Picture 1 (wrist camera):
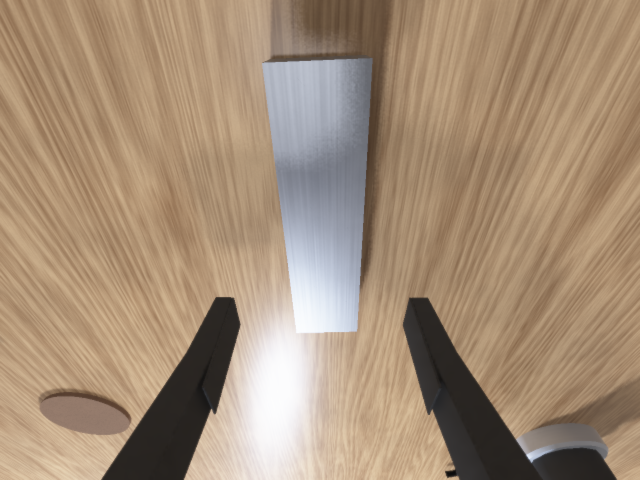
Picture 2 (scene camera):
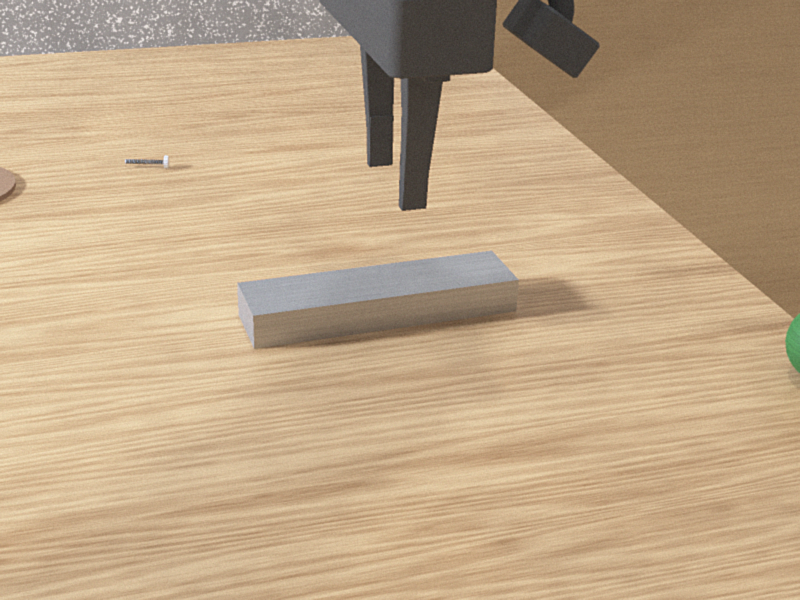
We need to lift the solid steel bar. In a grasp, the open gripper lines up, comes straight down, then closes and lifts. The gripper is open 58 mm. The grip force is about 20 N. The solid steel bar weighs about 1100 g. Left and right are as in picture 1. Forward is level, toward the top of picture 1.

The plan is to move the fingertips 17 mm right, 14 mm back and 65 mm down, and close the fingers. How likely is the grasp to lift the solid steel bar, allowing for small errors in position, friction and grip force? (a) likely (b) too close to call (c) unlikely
c

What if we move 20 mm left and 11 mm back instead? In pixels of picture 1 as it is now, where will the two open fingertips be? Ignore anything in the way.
[188, 332] and [345, 332]

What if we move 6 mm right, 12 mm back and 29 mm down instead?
[269, 280] and [398, 280]
